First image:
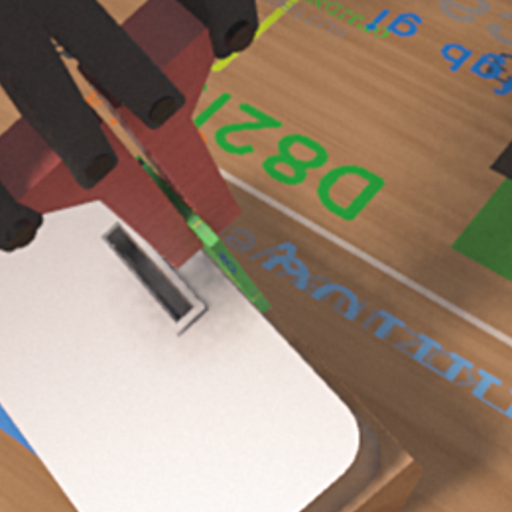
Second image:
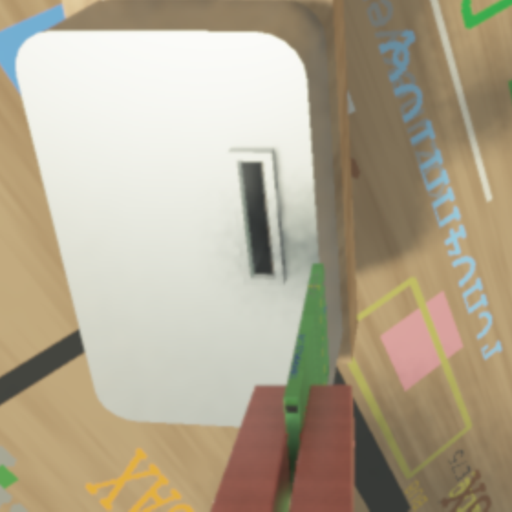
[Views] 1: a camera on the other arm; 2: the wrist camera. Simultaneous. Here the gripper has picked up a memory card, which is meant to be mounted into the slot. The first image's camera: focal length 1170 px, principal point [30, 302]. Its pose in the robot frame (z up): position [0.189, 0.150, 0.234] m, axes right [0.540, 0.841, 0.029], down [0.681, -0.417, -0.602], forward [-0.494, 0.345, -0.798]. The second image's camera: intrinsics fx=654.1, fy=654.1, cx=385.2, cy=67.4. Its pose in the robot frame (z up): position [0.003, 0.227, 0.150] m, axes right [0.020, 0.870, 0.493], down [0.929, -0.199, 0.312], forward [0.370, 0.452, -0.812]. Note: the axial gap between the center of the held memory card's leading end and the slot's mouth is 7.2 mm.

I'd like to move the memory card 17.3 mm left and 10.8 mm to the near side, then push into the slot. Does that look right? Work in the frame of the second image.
No. Swing the memory card's back end 5° to the far side, pivoting on its leading end. Then make that move, and slide it straight in.
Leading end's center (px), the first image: [229, 269]
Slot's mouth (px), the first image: [146, 271]
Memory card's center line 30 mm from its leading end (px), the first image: [176, 203]
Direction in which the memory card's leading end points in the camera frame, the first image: [0.44, 0.36, 0.82]
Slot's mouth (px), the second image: [256, 222]
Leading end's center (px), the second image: [321, 317]
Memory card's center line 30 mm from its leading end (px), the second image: [298, 454]
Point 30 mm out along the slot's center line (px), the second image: [204, 340]
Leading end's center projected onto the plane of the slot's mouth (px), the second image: [327, 290]
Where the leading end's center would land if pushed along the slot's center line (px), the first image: [240, 279]
